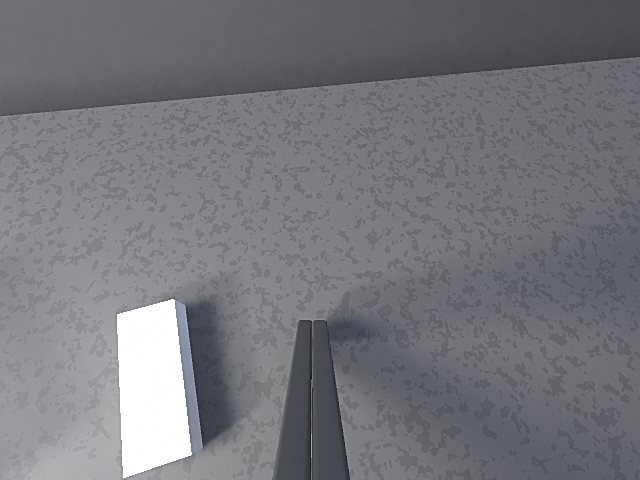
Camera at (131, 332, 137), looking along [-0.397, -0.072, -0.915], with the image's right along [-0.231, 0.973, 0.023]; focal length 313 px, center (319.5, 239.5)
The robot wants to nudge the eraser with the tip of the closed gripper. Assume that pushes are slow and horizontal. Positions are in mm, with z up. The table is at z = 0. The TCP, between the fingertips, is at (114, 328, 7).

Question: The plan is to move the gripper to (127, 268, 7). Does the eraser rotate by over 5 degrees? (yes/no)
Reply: yes

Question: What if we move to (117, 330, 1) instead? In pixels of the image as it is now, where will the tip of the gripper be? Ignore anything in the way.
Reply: (317, 341)
